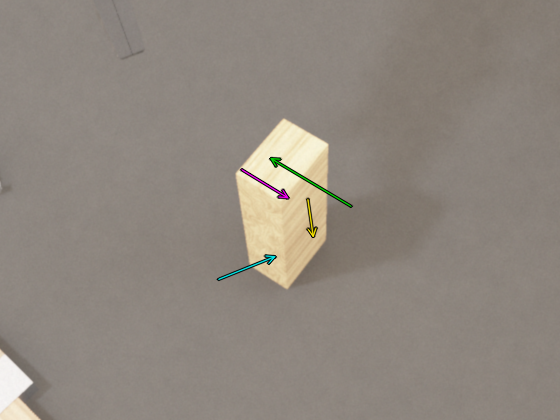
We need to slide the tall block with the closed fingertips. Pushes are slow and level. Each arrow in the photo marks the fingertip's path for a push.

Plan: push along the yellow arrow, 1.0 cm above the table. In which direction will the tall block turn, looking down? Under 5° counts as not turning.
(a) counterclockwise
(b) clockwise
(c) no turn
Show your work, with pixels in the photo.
The push goes from [307, 199] to [313, 236].
In the photo, it goes mostly down.
The center of mass is at [285, 210]. Projected to the push's height, it's at [287, 245].
The push's line passes right of the center of mass.
Pushing down, right of the center of mass, turns it clockwise.
Answer: b
